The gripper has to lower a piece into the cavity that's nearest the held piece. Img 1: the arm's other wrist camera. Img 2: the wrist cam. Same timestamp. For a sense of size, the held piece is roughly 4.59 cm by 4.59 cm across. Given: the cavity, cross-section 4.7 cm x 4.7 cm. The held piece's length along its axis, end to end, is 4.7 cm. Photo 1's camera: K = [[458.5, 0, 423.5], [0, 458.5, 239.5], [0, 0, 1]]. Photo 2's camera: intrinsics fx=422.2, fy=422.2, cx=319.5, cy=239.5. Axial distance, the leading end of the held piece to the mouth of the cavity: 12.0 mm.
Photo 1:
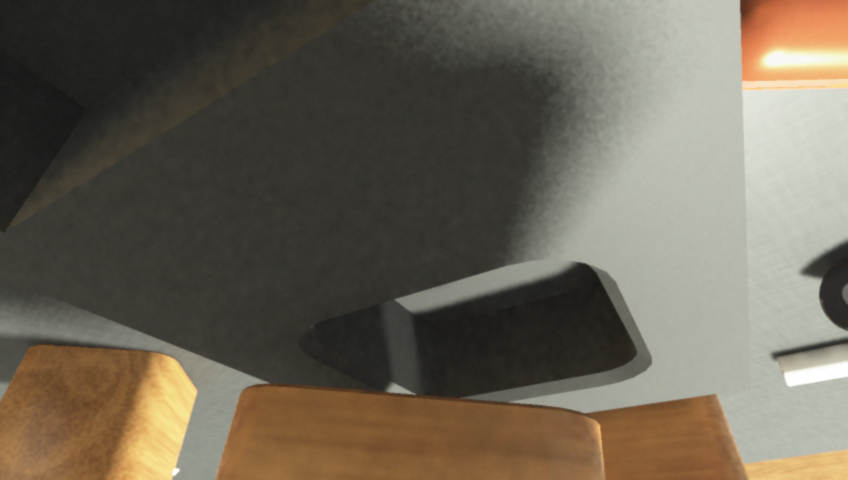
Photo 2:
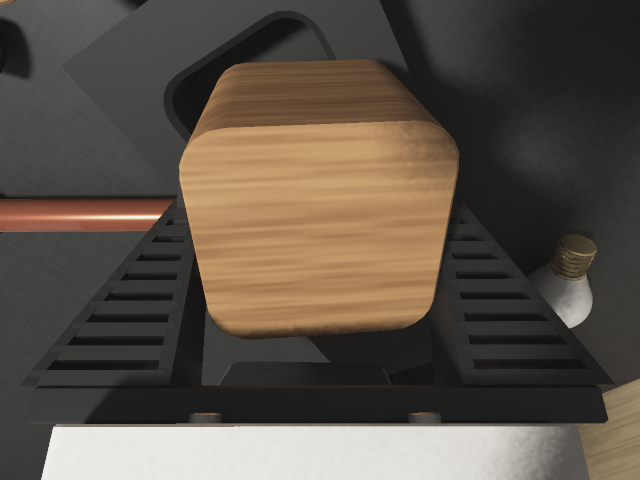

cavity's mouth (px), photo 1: [482, 358]
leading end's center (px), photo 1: [419, 429]
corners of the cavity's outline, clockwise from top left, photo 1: [286, 338], [582, 253], [648, 374], [432, 412]
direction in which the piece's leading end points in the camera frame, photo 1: [0.09, -0.85, 0.53]
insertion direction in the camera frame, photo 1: [0.00, -0.81, 0.59]
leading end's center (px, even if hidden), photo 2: [308, 149]
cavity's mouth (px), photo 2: [272, 127]
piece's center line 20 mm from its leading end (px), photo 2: [313, 182]
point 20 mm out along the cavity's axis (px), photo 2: [264, 159]
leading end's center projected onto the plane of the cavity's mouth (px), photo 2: [309, 131]
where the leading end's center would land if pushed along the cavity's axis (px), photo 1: [420, 356]
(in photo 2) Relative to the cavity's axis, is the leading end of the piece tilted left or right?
left
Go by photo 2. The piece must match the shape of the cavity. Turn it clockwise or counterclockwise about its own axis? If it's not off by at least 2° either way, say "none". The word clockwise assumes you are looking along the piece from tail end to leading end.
counterclockwise
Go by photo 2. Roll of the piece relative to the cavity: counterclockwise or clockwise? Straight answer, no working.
clockwise
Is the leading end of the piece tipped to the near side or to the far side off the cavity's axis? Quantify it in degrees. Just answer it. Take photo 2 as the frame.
5° to the far side
